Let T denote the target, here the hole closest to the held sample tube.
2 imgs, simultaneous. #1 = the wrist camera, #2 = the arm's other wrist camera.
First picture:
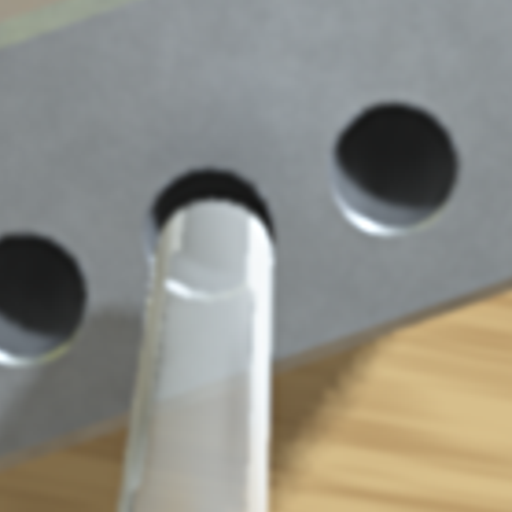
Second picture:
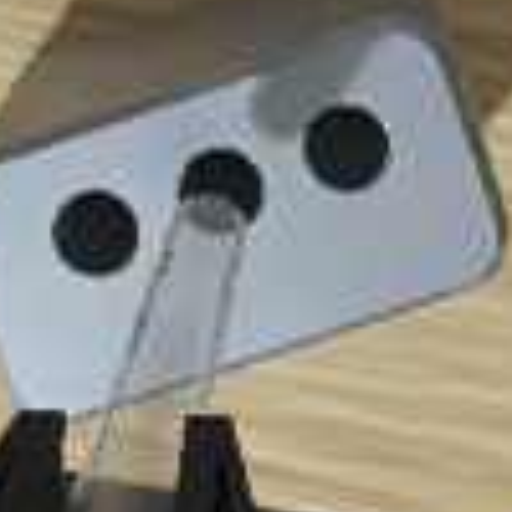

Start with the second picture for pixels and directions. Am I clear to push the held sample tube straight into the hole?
No. Tilt the held sample tube's back end 2° right, pivoting on its leading end. Move the held sample tube 0.7 mm right and 1.5 mm toward the camera. Then guide it straight in.
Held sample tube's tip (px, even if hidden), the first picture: [213, 255]
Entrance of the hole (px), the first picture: [209, 232]
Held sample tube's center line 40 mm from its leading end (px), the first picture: [194, 487]
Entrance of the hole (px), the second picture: [221, 190]
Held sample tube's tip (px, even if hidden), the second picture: [208, 230]
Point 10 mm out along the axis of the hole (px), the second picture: [216, 220]
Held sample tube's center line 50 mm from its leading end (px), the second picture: [149, 436]
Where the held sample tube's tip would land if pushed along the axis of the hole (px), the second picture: [213, 202]
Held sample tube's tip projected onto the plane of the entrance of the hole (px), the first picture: [221, 215]
